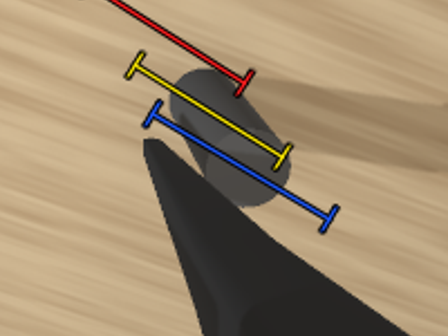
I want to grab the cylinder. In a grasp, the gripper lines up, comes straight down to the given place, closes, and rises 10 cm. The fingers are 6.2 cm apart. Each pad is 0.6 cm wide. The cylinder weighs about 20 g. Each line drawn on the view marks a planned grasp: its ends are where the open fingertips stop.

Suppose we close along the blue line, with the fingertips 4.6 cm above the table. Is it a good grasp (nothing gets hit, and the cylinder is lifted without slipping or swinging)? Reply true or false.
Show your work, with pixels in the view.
Open fingertips: (152, 113) and (329, 219)
Way in: clear.
The fingers overlap it by 0.3 cm from their tips.
Width at the pads: 2.3 cm
Once gripped, the pads press on it head-on.
Weight: about 20 g
Center of mass: (223, 131), 0.1 cm horizontally from the middle of where it's gripped
The pads can hold that.
Answer: true
